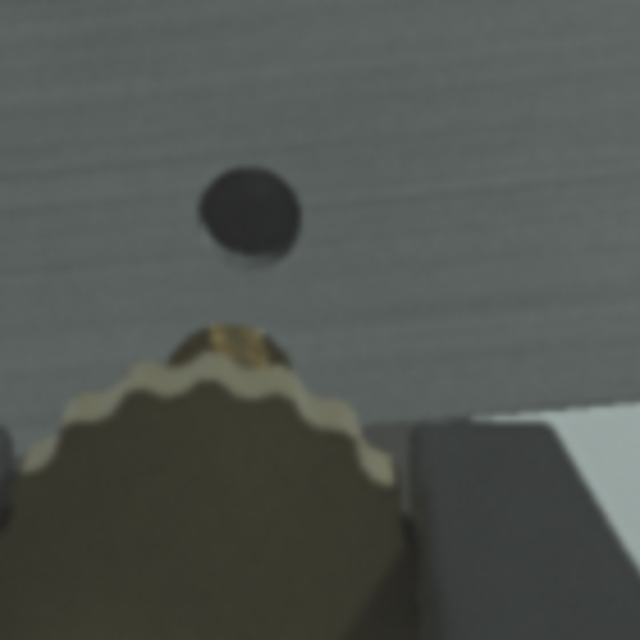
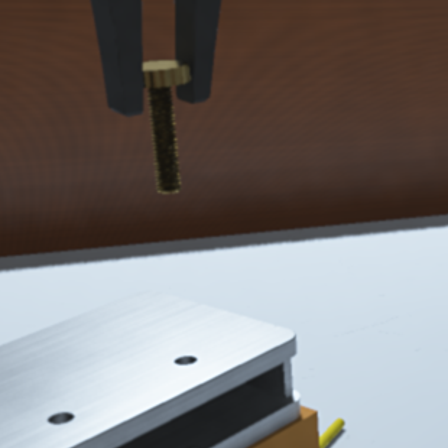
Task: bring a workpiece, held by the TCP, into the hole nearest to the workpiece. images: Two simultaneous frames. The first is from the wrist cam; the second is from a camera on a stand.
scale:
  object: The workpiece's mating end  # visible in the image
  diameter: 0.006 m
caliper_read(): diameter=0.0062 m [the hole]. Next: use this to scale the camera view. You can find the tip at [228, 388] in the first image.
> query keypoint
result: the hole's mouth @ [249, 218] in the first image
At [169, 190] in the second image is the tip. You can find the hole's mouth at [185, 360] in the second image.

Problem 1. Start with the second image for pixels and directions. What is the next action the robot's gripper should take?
It's lined up and straight, so guide it straight in.
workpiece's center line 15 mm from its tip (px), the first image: [217, 479]
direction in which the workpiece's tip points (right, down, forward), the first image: [0.03, -0.10, 0.99]
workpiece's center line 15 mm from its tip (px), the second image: [163, 128]
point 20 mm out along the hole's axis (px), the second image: [178, 286]
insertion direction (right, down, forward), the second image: [0.05, 0.94, 0.33]
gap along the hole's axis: 44.3 mm
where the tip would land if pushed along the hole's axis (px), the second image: [185, 360]
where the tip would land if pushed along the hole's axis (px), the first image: [247, 218]
